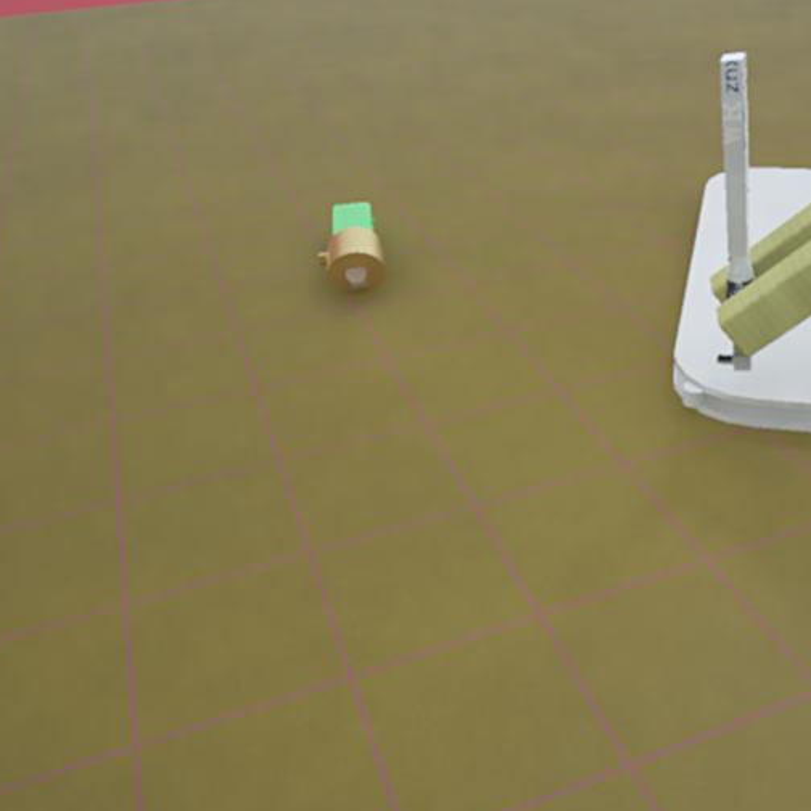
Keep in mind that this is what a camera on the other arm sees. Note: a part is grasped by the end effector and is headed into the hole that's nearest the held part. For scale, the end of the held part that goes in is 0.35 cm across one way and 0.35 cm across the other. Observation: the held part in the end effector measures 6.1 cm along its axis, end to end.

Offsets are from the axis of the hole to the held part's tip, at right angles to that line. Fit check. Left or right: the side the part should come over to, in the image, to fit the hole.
Left
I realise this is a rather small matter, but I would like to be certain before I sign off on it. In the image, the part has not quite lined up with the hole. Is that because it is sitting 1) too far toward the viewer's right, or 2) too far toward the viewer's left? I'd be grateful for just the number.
1
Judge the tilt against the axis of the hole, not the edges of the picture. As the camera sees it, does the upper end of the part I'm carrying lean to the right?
No
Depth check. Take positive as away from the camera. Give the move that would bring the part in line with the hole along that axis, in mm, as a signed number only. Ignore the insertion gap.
+8.5
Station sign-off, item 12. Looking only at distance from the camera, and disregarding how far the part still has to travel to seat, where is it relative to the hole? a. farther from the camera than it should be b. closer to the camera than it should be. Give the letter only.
b
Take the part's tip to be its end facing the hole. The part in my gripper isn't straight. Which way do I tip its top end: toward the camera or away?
Toward the camera.
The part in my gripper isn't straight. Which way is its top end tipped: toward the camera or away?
Away from the camera.
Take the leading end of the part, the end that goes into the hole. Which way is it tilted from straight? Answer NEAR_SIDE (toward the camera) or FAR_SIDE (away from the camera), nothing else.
NEAR_SIDE
